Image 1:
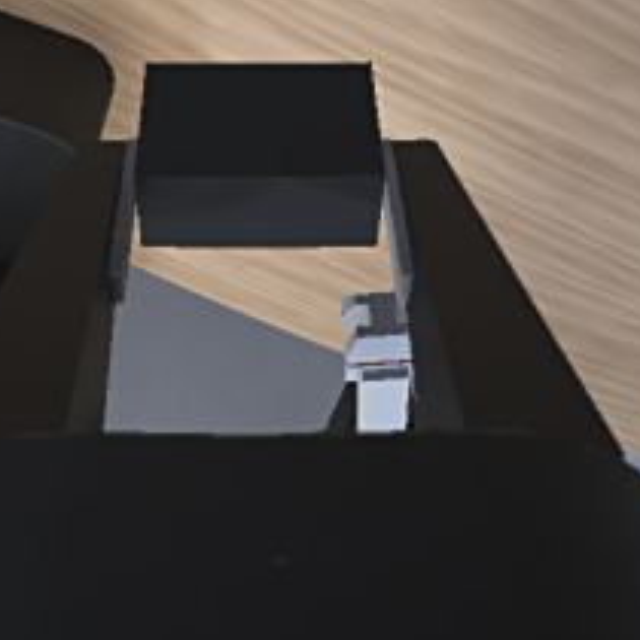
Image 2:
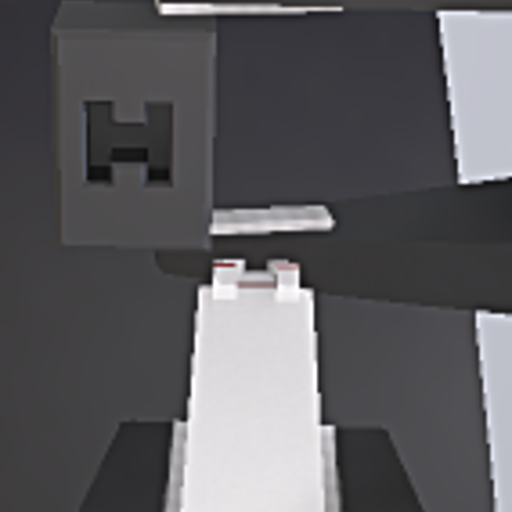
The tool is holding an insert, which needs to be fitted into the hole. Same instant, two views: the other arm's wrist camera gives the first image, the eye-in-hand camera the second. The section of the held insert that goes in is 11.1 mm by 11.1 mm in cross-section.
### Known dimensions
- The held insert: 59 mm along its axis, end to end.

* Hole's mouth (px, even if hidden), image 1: (257, 190)
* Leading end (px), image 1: (382, 314)
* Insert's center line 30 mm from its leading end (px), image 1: (380, 410)
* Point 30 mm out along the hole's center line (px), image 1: (256, 307)
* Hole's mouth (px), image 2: (127, 144)
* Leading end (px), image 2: (255, 283)
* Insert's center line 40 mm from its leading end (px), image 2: (253, 470)
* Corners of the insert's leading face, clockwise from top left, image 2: (228, 259), (283, 261), (281, 307), (227, 305)
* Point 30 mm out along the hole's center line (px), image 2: (114, 237)
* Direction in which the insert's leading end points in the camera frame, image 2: [0.00, -0.35, 0.94]
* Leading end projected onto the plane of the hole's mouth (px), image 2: (253, 261)
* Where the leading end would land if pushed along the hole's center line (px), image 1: (386, 284)
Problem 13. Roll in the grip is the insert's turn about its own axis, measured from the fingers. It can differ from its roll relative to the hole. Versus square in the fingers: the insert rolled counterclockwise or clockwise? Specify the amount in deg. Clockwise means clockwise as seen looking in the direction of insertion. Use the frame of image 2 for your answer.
0.0 degrees
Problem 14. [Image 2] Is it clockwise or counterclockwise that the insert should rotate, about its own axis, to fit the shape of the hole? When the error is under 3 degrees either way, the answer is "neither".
neither
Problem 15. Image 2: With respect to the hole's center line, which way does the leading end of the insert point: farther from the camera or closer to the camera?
Closer
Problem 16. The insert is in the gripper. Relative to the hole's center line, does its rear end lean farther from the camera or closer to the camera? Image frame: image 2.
Farther
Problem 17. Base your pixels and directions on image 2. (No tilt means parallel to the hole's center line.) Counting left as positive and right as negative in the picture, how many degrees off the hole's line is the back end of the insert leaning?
2.6°
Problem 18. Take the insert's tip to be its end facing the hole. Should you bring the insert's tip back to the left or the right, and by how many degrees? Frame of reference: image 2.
The left, 2.6°
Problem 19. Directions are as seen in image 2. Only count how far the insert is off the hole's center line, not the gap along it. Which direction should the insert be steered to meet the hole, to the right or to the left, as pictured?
It should be steered to the left.
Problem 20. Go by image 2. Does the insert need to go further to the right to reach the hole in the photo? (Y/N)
N
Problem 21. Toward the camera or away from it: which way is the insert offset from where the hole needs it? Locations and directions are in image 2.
Away
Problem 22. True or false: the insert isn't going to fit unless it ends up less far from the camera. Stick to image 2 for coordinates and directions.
True
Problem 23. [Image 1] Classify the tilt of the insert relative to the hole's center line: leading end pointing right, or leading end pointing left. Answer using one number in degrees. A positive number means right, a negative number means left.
-4.4
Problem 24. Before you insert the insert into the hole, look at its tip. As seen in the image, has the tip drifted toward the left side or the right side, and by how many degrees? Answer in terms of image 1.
The left side, 4.4 degrees
